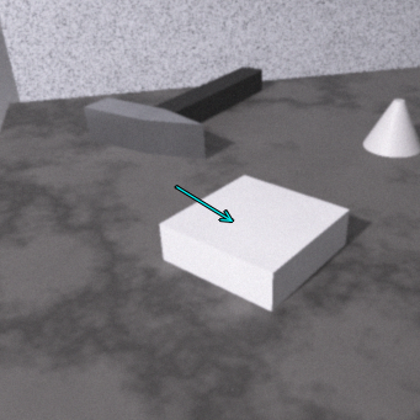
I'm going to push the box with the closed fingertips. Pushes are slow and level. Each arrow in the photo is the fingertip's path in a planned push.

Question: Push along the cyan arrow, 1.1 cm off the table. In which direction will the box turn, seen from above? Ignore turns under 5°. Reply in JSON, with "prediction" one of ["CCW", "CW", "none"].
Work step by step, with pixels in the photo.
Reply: The push goes from [176, 186] to [231, 220].
In the photo, it goes mostly right.
The center of mass is at [256, 234].
The push's line passes through the center of mass.
Pushing right, through the center of mass, slides it with almost no turn.
Answer: {"prediction": "none"}
